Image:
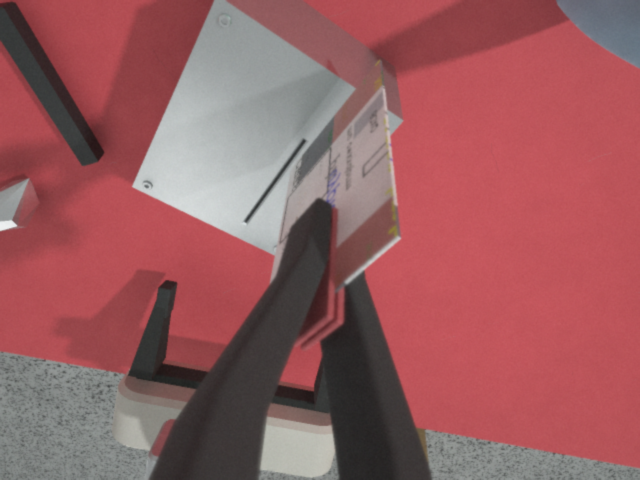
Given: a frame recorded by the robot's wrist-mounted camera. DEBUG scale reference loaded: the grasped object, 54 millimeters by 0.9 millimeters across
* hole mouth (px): (272,185)
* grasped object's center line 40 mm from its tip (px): (326,185)
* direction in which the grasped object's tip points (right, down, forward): [0.06, -0.68, 0.73]
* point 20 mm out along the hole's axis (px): (265,215)
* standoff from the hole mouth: 9 mm
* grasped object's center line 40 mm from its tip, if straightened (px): (326,185)
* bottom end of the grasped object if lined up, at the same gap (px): (269,198)
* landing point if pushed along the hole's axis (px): (333,108)

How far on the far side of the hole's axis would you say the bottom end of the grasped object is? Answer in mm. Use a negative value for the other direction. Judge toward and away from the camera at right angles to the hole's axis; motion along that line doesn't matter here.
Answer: -41

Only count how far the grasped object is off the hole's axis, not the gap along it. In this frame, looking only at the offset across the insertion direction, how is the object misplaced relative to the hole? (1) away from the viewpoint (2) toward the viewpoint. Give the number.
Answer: 2

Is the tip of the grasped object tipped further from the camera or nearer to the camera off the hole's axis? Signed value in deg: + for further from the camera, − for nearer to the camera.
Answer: 0

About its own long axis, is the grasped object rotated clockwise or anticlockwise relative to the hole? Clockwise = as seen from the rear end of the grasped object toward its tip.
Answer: clockwise

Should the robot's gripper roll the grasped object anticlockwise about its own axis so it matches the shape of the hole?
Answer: yes
